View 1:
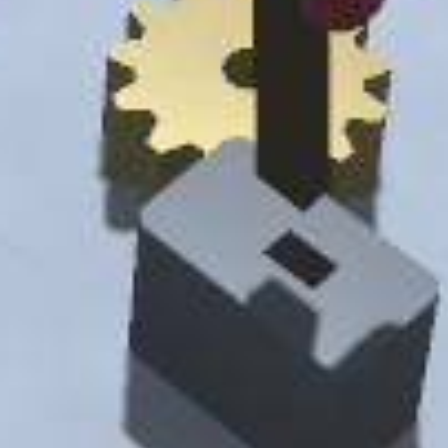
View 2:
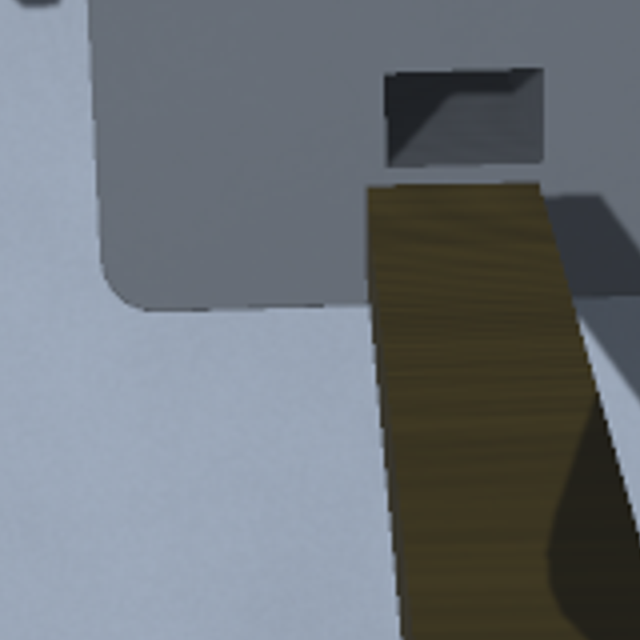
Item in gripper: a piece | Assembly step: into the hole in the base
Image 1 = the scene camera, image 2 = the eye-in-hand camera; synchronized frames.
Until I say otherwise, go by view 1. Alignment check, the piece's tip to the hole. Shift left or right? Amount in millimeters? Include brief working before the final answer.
Tip at (293, 184), hole at (300, 259)
Gap along the axis ≈ 19.1 mm
Pushed straight in, it lands at (283, 255)
Its miss has a component of 17.5 px left
Scale that way ≈ 6.09 px/mm
Offset = 17.5 / 6.09 = 2.9 mm
Answer: Right, 2.9 mm
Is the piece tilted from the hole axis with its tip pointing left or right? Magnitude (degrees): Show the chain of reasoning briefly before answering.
Tip at (293, 184)
30 mm back along its center line: (292, 78)
If it were straight, that would be at (308, 65)
The difference has a component of 14.3 px left
At about 6.43 px/mm, that's 14.3 / 6.43 = 2.2 mm
Its tail end leans asin(2.2 / 30) = 4° that way, so its tip points right
Answer: Right, 4°
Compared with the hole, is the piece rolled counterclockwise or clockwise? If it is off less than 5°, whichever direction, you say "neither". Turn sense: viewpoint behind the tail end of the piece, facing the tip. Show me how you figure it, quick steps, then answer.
Across its tip, its midline runs from (271, 167) to (315, 201)
Matched to the hole, that would run from (270, 167) to (315, 200)
So it's rolled about 1° clockwise
Answer: neither
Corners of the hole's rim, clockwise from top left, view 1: (261, 252), (289, 229), (340, 267), (312, 290)
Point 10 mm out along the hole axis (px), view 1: (305, 222)
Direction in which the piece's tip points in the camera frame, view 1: [0.06, 0.64, 0.76]
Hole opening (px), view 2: (464, 118)
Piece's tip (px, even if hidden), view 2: (451, 227)
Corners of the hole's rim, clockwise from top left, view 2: (383, 73), (543, 67), (544, 162), (386, 168)
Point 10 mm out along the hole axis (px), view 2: (477, 160)
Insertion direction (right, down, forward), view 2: [0.00, -0.17, 0.99]
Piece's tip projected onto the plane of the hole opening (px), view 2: (429, 139)
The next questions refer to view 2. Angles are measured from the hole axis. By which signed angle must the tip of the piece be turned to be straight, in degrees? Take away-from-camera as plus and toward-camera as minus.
+7°
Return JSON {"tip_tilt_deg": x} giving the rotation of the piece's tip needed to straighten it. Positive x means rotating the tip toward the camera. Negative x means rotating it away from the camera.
{"tip_tilt_deg": -7}
